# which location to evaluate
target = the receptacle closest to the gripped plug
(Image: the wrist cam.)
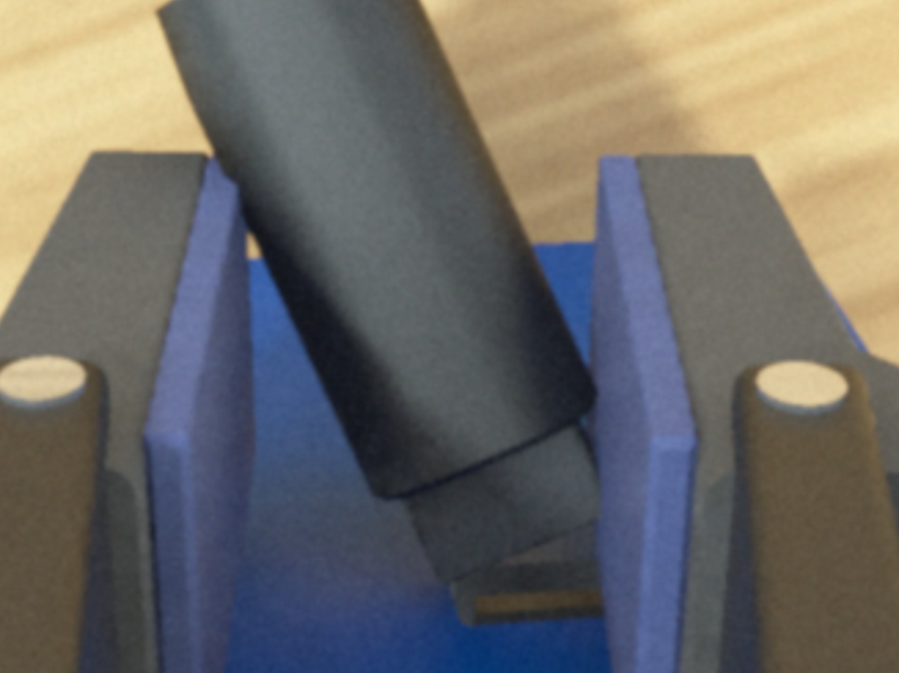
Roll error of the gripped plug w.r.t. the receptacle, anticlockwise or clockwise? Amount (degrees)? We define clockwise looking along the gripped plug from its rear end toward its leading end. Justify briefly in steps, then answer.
Across its leading end, its midline runs from [443, 576] to [615, 503]
Matched to the receptacle, that would run from [443, 579] to [614, 500]
So it's rolled about 7° clockwise
Final answer: clockwise, 7°

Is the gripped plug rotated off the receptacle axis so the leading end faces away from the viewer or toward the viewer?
toward

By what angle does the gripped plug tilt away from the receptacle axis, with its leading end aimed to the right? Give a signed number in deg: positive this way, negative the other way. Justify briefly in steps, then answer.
Leading end at [528, 539]
30 mm back along its center line: [346, 141]
If it were straight, that would be at [544, 136]
The difference has a component of 206.2 px to the left
At about 15.44 px/mm, that's 206.2 / 15.44 = 13.4 mm
Its rear end leans asin(13.4 / 30) = 27° that way, so its leading end points to the right
Final answer: +27

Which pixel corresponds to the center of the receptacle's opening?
[549, 590]

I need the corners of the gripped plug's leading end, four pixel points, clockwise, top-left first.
[446, 564], [615, 492], [616, 513], [440, 588]

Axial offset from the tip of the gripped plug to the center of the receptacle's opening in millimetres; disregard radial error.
4.6 mm

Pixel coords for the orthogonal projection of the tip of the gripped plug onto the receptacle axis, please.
[551, 536]

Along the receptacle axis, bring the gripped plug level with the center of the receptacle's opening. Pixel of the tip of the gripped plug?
[526, 594]
